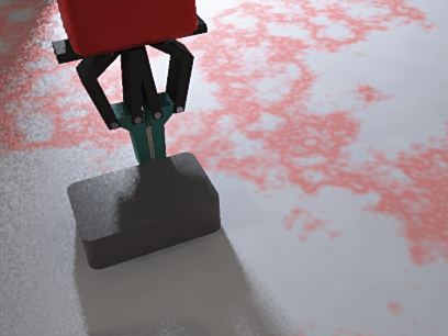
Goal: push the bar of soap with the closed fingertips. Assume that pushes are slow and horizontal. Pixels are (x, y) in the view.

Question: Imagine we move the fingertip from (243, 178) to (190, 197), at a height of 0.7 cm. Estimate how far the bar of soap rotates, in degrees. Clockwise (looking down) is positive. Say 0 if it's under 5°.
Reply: 0
